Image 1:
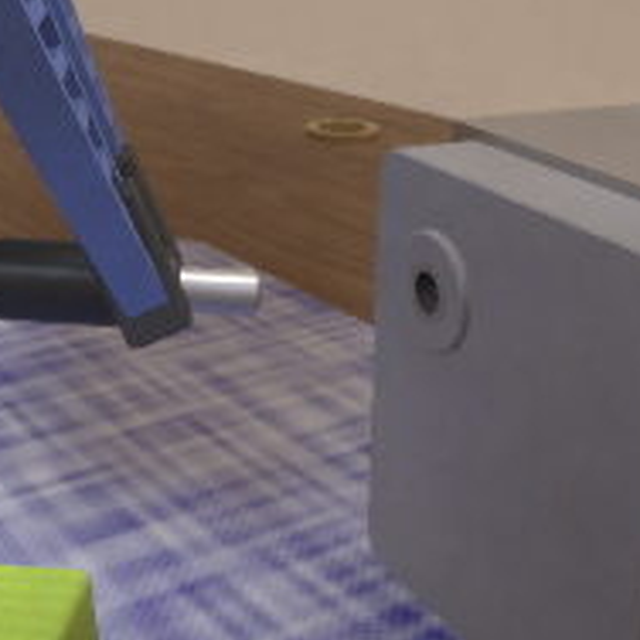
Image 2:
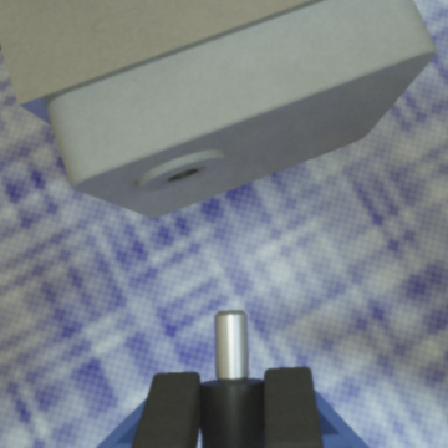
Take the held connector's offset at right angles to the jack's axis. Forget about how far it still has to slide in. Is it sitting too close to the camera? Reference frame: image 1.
Yes
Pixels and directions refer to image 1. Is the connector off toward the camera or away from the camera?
toward the camera
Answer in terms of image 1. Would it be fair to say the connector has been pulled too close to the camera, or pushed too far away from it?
pulled
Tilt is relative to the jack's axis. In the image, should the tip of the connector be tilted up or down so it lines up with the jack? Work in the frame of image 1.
up
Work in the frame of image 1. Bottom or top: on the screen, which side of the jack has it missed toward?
top
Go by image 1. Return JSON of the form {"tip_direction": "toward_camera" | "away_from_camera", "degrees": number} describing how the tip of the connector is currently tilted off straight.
{"tip_direction": "toward_camera", "degrees": 15.2}
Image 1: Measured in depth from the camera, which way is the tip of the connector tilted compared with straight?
Toward the camera
